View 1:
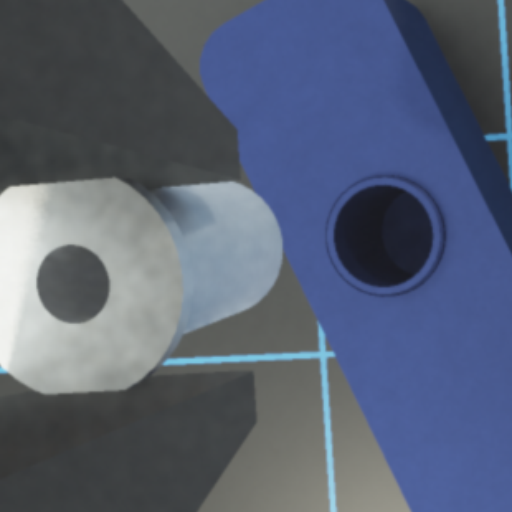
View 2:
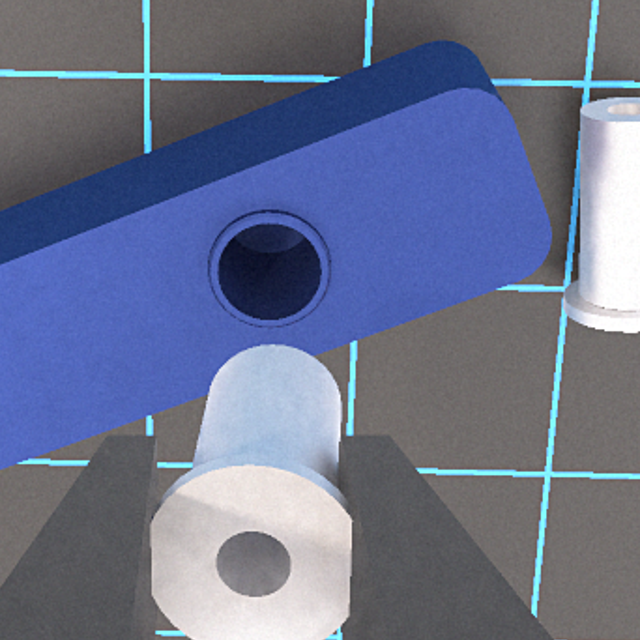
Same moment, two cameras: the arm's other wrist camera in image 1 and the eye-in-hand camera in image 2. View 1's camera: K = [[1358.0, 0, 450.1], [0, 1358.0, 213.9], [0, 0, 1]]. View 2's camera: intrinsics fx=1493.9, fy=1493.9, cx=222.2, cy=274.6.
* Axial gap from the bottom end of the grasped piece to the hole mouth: 4.9 cm
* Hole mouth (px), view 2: (269, 272)
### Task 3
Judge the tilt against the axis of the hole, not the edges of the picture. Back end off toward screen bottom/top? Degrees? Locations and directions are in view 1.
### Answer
Toward screen bottom, 3°
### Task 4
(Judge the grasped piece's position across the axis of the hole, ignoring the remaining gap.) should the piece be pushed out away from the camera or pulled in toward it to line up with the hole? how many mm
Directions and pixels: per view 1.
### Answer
pulled in toward the camera, 4 mm
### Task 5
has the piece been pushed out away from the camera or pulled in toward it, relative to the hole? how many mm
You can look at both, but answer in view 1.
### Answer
pushed out away from the camera, 4 mm
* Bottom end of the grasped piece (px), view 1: (217, 247)
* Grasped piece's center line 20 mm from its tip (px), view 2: (261, 504)
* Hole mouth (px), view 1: (383, 236)
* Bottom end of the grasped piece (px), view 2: (274, 406)
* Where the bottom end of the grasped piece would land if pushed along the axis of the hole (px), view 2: (273, 241)
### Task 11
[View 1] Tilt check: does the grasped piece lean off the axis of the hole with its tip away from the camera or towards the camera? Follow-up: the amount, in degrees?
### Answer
1° towards
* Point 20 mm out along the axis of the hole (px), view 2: (269, 332)
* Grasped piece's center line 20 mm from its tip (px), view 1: (129, 269)
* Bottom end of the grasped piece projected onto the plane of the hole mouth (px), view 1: (351, 235)
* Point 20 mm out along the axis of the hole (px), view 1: (341, 240)
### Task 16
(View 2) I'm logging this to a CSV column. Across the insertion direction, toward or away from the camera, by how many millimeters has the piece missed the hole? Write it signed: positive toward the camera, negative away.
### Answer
4
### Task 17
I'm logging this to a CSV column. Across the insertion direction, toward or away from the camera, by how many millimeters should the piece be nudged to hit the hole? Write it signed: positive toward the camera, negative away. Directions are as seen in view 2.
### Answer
-4
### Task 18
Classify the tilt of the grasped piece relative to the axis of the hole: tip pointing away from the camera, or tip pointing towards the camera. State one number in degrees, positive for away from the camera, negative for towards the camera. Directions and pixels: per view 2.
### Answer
+1
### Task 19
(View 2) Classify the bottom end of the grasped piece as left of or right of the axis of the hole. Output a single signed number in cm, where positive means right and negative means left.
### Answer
+0.1
